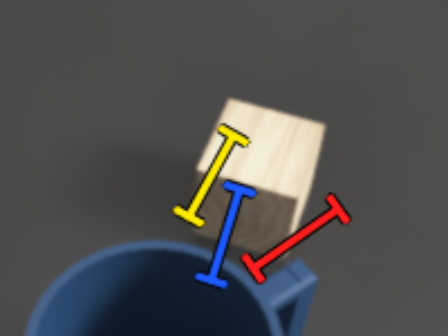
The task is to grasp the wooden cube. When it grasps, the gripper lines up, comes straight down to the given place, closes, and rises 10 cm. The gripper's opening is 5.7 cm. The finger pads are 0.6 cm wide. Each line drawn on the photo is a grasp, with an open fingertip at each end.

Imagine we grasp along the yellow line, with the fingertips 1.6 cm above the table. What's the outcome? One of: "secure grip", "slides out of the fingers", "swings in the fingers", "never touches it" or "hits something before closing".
secure grip
